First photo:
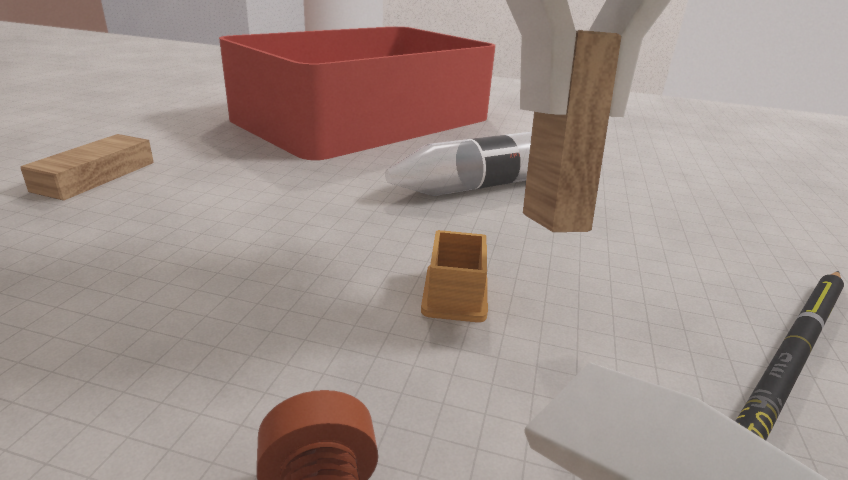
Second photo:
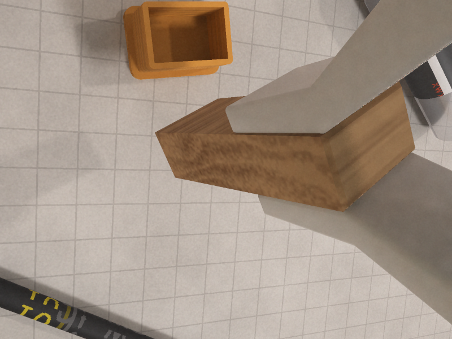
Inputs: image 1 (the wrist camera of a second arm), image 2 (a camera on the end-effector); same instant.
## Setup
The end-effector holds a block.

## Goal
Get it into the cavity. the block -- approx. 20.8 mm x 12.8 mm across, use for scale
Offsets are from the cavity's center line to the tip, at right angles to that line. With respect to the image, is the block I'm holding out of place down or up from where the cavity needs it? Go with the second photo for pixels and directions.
down
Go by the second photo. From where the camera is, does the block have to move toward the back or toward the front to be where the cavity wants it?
back
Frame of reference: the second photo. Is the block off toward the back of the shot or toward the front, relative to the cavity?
Toward the front
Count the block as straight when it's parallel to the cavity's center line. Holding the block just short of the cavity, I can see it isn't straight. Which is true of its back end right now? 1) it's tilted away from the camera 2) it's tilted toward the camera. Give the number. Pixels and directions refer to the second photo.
1
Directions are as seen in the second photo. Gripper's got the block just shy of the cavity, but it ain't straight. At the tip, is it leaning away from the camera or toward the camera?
Toward
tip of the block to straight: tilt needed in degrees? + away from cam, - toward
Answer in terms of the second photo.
+12°
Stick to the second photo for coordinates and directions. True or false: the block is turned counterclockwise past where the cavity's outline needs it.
True
